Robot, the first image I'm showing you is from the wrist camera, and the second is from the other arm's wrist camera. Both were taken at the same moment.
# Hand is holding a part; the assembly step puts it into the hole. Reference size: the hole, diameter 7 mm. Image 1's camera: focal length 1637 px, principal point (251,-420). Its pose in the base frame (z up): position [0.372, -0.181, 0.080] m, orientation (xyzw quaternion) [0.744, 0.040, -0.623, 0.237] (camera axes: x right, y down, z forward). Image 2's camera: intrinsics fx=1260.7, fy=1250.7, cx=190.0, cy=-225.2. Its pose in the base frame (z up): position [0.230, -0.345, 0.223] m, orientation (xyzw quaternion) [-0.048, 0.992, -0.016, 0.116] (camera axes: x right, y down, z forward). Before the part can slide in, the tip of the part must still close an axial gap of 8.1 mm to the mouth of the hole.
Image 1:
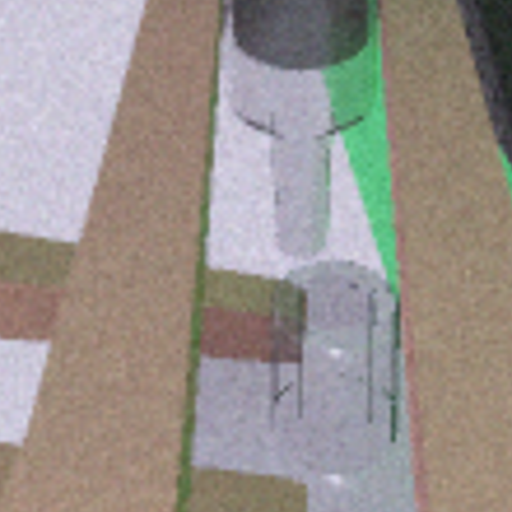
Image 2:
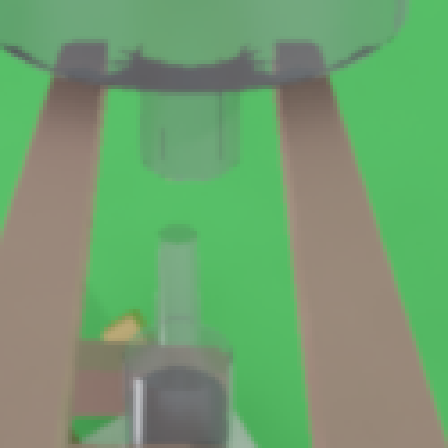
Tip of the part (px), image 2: (178,233)
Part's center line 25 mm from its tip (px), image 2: (178,418)
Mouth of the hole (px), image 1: (335,302)
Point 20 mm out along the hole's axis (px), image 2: (190,307)
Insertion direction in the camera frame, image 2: [0.00, -0.98, -0.20]
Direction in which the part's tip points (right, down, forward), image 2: [0.00, -0.98, -0.20]
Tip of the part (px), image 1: (301,241)
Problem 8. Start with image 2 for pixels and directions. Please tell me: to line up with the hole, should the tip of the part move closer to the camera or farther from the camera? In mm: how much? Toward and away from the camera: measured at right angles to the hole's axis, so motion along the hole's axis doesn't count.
Farther, 3.1 mm
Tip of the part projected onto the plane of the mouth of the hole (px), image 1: (301,313)
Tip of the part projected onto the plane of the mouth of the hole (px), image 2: (178,171)
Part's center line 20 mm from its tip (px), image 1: (301,50)
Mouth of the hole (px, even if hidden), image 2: (190,157)
